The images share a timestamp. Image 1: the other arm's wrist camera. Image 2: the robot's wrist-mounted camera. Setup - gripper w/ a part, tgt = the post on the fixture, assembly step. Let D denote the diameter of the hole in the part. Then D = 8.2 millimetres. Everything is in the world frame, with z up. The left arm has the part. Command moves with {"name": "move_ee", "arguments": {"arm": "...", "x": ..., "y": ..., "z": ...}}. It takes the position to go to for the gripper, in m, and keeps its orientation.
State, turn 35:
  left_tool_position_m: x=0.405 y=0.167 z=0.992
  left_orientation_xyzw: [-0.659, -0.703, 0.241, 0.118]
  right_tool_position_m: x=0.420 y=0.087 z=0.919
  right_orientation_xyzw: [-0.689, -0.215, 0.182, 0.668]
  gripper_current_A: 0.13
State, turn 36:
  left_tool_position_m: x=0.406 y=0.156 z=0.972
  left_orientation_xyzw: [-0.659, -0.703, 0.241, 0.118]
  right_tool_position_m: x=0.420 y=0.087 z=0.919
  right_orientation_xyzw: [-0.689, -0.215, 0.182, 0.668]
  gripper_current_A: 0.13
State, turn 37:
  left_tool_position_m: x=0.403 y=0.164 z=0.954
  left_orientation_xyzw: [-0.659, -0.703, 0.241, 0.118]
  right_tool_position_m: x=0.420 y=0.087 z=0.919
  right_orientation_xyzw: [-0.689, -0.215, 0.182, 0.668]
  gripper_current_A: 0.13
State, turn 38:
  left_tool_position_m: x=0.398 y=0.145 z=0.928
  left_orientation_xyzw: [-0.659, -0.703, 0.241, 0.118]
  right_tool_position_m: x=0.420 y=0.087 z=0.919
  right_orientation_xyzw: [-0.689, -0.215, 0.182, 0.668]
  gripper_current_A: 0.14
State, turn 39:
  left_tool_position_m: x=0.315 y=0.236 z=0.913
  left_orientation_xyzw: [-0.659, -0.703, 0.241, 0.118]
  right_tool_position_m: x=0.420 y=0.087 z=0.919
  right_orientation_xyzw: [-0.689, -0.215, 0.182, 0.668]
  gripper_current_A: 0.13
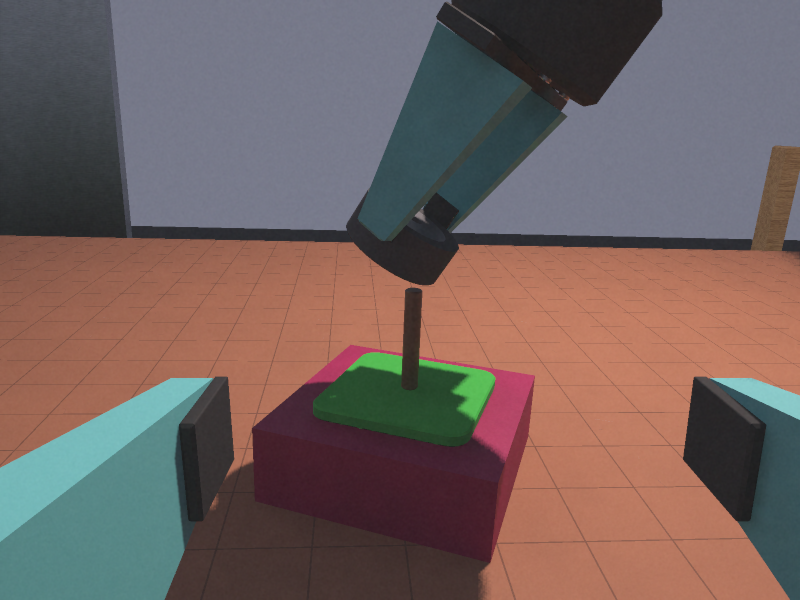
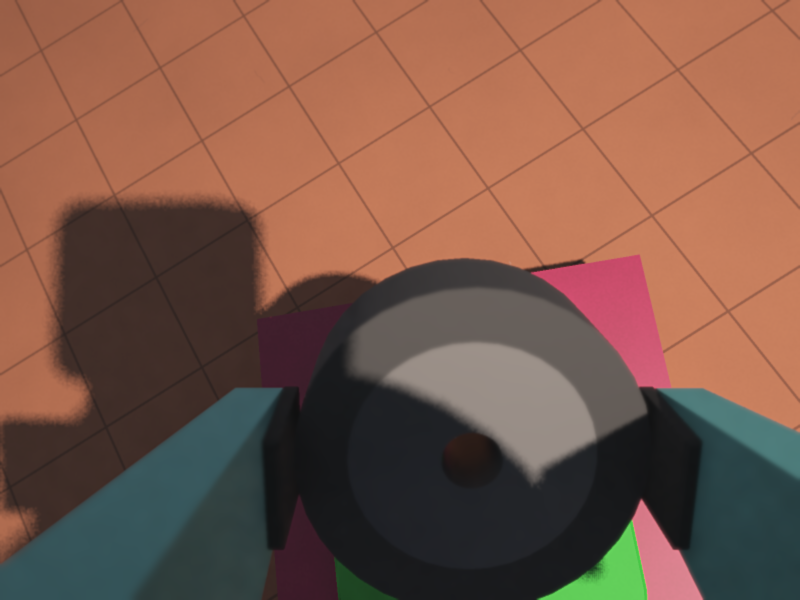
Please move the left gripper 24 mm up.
{"name": "move_ee", "arguments": {"arm": "left", "x": 0.315, "y": 0.236, "z": 0.937}}
